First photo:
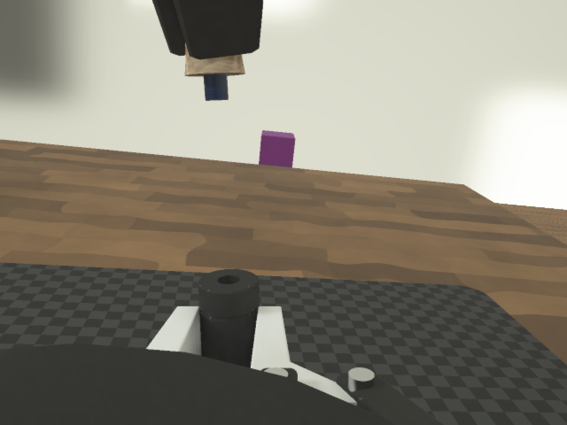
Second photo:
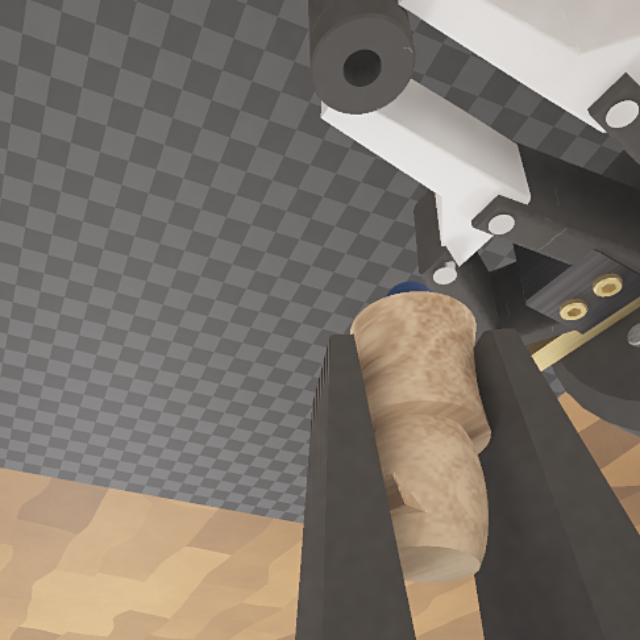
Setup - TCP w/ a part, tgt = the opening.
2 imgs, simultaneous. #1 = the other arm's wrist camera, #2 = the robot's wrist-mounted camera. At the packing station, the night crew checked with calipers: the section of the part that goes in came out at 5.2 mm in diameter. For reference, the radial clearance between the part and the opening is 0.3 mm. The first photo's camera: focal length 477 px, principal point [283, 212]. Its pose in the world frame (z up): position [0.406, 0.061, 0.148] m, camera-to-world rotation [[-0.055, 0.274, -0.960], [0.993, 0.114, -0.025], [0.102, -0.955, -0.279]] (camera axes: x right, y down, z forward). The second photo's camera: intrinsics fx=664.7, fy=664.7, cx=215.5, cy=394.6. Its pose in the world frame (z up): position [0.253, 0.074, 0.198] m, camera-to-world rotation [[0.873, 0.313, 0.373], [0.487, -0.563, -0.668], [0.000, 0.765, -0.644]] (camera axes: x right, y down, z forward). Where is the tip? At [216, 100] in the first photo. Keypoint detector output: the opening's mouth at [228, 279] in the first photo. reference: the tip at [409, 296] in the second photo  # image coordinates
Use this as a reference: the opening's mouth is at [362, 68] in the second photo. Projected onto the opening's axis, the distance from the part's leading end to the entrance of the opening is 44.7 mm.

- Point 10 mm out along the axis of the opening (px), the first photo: [227, 242]
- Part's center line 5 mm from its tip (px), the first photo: [215, 77]
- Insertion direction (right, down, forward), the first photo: [0.00, 0.97, 0.26]
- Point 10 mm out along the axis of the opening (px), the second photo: [366, 106]
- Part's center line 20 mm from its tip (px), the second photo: [419, 447]
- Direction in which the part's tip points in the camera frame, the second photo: [0.11, -0.82, 0.56]
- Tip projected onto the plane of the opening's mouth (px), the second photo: [379, 83]
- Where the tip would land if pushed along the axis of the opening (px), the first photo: [224, 285]
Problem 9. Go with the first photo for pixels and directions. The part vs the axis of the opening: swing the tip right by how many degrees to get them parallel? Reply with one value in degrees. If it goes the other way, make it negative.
-2
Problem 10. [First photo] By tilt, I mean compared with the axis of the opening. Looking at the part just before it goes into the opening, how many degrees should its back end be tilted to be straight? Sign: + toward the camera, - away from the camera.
+2°
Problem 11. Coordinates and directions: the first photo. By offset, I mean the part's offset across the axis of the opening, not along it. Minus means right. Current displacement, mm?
1.2 mm
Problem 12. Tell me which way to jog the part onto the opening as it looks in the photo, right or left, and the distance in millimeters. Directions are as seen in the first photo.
Right, 1.2 millimeters
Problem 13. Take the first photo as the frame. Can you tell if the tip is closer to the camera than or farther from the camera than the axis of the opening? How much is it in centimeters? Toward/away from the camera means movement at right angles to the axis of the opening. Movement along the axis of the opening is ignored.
0.36 cm closer
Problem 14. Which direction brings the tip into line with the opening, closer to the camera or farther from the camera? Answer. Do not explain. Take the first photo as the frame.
Farther
